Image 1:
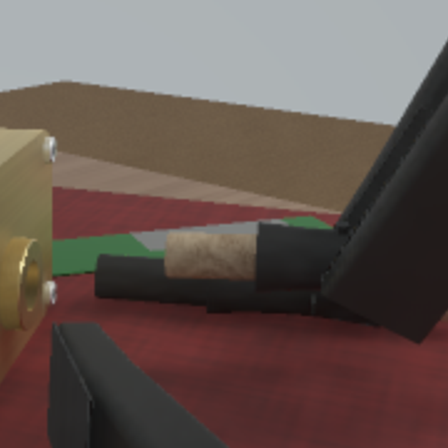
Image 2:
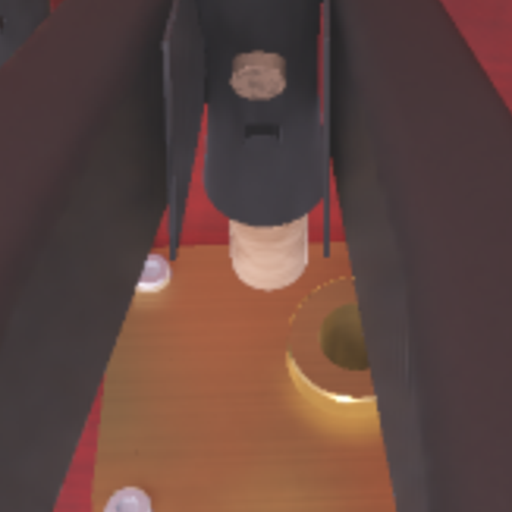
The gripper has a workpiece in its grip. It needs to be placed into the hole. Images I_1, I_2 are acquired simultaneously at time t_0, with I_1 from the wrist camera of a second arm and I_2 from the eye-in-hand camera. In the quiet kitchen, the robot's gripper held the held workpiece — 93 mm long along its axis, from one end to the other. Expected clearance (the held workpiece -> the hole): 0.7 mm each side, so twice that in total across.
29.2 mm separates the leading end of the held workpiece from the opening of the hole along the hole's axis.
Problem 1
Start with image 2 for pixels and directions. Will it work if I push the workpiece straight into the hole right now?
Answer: No. Swing the workpiece's tail end 3 degrees away from the viewer, pivoting on its tip. Move the workpiece 12 mm to the right and 5 mm away from the viewer. Then slide it straight in.
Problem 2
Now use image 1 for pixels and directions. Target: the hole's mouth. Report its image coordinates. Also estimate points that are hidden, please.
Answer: (32, 285)
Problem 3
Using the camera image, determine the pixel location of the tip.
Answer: (167, 254)
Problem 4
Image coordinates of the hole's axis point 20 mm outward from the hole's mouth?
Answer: (118, 292)
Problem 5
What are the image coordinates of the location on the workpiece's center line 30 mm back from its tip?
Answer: (304, 258)
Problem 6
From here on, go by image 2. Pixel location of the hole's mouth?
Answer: (357, 335)
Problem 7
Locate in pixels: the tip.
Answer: (270, 257)
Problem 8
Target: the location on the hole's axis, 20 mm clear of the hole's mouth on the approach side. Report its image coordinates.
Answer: (359, 260)
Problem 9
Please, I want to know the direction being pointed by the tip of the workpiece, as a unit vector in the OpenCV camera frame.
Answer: [-0.06, 0.71, 0.71]
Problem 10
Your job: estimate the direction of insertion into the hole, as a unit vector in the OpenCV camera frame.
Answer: [-0.05, 0.74, 0.67]
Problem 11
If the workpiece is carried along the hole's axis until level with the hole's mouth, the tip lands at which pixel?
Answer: (274, 371)
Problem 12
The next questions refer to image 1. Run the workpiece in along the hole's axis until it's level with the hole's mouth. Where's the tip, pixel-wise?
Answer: (45, 246)
